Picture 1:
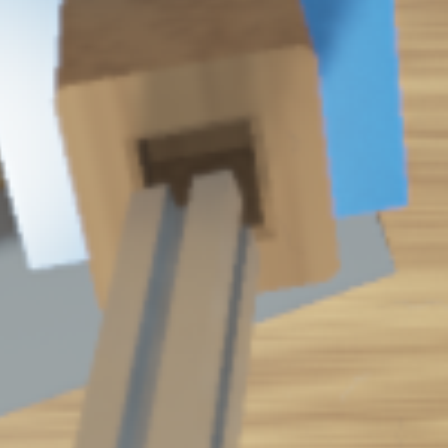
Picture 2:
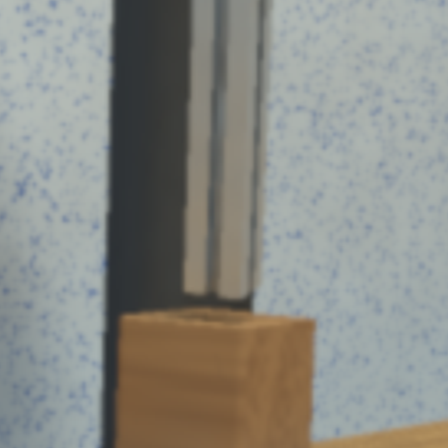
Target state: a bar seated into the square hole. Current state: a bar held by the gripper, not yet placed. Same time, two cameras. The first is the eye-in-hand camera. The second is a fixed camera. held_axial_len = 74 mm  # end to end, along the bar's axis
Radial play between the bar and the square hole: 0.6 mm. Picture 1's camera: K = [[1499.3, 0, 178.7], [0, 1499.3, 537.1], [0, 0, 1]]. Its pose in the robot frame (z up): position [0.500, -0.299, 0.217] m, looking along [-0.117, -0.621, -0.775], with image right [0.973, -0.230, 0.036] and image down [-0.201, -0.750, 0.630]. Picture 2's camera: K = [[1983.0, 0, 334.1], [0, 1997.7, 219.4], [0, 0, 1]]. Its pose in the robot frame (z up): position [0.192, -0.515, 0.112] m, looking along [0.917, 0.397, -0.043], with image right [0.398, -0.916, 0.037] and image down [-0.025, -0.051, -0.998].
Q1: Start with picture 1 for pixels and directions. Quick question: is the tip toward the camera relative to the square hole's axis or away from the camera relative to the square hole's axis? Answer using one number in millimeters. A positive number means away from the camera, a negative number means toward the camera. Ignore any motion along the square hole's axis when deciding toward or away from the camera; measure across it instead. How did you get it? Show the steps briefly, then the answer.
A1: Picture 1: tip at (196, 224), square hole at (201, 188)
Picture 2: tip at (223, 288), square hole at (219, 318)
Let g be the gap along the axis, d the offset away from picture 1's camera, and s the offset to the right in picture 1
s ≈ -0.9 mm
In picture 1 it looks 3.3 mm out along the axis: 0.44 g + 0.9 d + 0.01 s = 3.3
In picture 2 it looks 4.9 mm out along the axis: 1.0 g - 0.05 d + 0.08 s = 4.9
Solving: g = 5.0 mm, d = 1.2 mm
Final answer: 1.2

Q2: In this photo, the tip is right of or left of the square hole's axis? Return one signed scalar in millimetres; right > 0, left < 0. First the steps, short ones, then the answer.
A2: Tip at (196, 224), square hole at (201, 188)
Gap along the axis ≈ 5.1 mm
Pushed straight in, it lands at (194, 200)
Its miss has a component of 8.9 px left
Scale that way ≈ 10.14 px/mm
Offset = 8.9 / 10.14 = 0.9 mm
Final answer: -0.9

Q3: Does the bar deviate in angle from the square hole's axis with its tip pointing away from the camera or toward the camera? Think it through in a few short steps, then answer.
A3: If it were straight, the bar would be seen about 27° from end-on
It's seen about 34° from end-on
Its back end leans 34 - 27 = 7° away from the camera, so its tip points toward the camera
Final answer: Toward

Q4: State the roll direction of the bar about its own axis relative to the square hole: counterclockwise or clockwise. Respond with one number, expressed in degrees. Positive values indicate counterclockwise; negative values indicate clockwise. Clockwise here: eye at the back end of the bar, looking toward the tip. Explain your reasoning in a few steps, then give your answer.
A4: Across its tip, its midline runs from (147, 235) to (246, 213)
Matched to the square hole, that would run from (145, 229) to (247, 220)
So it's rolled about 9° counterclockwise
Final answer: 9

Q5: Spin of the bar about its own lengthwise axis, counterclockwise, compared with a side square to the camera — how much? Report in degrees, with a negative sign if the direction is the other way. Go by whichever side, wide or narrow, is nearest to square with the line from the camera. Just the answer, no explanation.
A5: 26

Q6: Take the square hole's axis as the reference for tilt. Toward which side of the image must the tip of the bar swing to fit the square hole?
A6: Left

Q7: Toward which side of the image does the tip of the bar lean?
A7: Right
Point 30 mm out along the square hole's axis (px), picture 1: (219, 351)
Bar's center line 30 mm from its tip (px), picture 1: (162, 431)
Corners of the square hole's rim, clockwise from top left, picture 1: (135, 145), (250, 125), (265, 230), (155, 248)
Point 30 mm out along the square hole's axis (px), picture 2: (225, 139)
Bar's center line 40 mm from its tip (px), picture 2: (231, 51)
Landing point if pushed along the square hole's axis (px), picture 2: (222, 318)

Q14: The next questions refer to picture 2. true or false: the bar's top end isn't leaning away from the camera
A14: true
